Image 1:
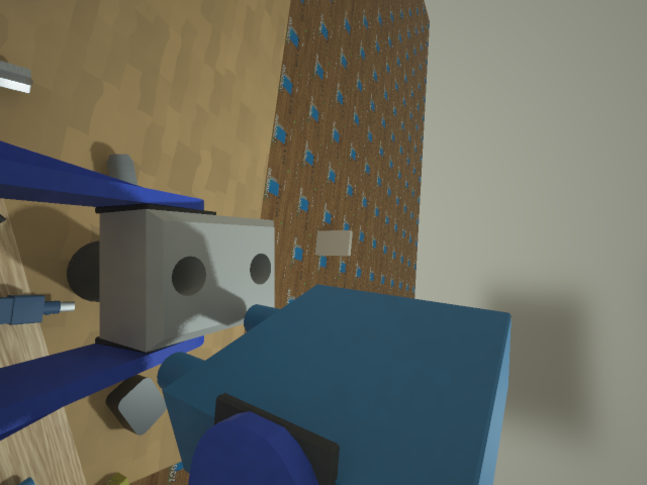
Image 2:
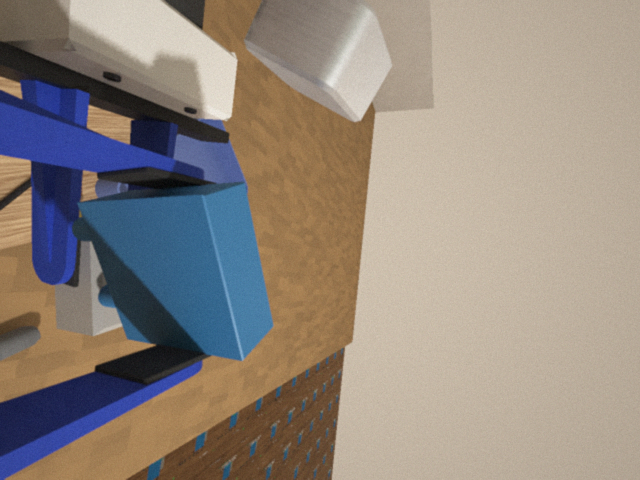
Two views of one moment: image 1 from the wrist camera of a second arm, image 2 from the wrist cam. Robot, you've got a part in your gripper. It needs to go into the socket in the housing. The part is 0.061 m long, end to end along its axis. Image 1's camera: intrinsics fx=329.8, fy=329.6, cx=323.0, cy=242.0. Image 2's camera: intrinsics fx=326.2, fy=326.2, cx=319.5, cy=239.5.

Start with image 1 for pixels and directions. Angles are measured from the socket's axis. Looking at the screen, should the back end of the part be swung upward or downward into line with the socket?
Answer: upward
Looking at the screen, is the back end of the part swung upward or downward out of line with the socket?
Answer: downward
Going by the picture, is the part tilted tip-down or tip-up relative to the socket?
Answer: tip-up
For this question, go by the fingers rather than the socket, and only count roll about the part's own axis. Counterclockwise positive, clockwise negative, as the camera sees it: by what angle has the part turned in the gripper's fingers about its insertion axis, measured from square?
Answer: 20°
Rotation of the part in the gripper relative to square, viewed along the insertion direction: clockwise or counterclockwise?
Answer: Counterclockwise
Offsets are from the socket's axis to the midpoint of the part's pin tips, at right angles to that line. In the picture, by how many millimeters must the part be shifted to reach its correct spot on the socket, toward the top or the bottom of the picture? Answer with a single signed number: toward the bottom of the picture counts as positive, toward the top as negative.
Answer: -17.5 mm
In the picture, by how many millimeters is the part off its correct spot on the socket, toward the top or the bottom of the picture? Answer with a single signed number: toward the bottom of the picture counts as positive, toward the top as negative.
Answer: +17.5 mm
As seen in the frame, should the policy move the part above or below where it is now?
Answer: Above
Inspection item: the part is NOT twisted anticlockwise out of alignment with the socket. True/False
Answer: False
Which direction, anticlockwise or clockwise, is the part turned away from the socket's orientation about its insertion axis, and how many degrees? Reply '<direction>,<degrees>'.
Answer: anticlockwise,16
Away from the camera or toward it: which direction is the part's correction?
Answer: Away from the camera.
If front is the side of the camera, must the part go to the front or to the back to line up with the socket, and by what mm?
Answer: To the back, 1.2 mm.
